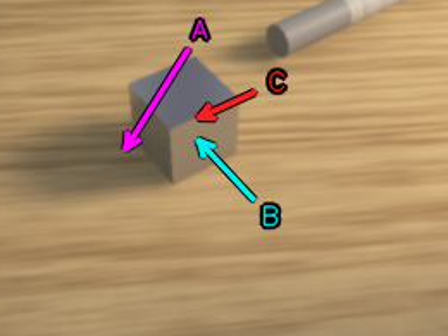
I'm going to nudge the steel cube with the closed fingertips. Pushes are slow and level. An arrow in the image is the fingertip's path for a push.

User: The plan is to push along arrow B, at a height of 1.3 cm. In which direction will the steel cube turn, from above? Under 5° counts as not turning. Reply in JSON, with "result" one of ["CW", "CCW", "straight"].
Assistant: {"result": "straight"}
